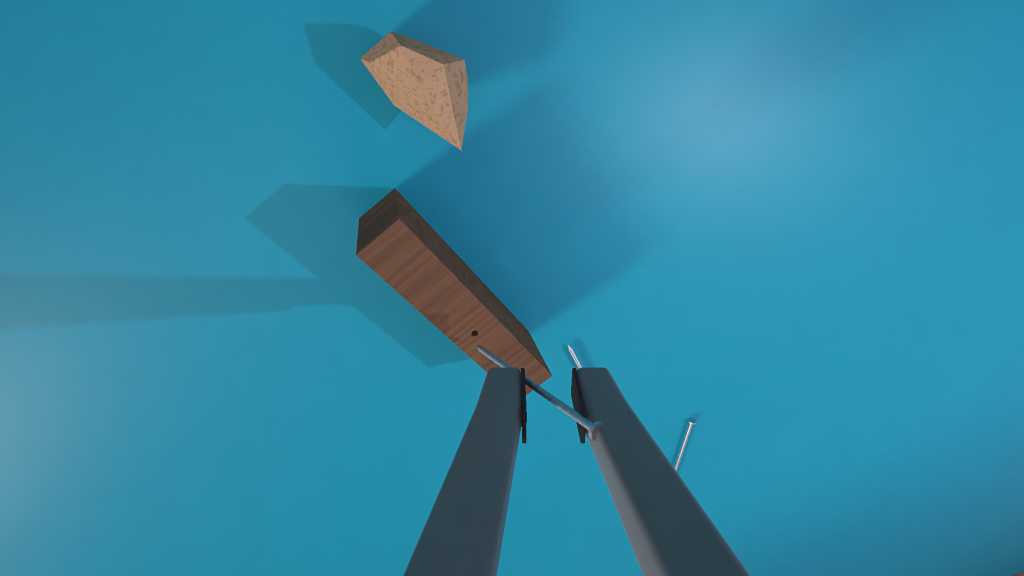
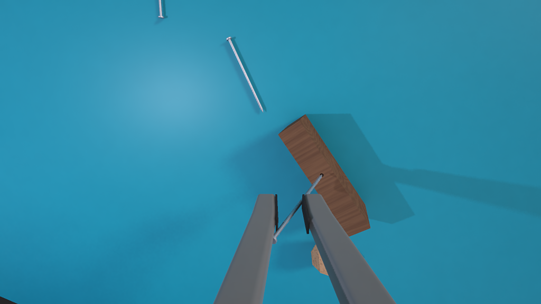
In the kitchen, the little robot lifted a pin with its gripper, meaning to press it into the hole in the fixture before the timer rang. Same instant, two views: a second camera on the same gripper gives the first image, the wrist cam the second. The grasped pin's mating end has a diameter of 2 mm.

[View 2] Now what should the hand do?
Tilt the pin's back end 17° right and 13° toward the camera, pivoting on its tip. Move the pin 0.002 m away from the camera. Then push it straight in.
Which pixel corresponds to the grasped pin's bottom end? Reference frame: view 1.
[476, 345]
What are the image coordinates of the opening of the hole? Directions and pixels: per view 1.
[474, 333]
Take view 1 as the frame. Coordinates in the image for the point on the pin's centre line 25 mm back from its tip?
[516, 373]
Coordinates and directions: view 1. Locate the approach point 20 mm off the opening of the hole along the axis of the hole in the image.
[487, 369]
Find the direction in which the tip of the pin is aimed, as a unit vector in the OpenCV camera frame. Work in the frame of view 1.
[-0.54, -0.23, 0.81]
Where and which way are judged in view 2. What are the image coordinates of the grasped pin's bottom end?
[322, 174]
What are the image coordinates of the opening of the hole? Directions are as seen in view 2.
[321, 175]
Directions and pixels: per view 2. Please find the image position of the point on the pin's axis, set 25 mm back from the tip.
[305, 196]
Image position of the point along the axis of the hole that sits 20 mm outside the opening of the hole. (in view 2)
[319, 188]
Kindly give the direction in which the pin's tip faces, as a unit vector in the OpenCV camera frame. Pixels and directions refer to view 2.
[0.54, -0.42, 0.73]
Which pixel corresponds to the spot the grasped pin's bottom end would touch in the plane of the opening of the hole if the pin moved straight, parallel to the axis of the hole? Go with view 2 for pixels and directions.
[322, 172]
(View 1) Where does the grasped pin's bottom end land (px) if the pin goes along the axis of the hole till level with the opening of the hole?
[474, 338]
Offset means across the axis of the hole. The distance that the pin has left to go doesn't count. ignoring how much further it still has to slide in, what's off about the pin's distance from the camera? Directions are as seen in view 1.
it's too far
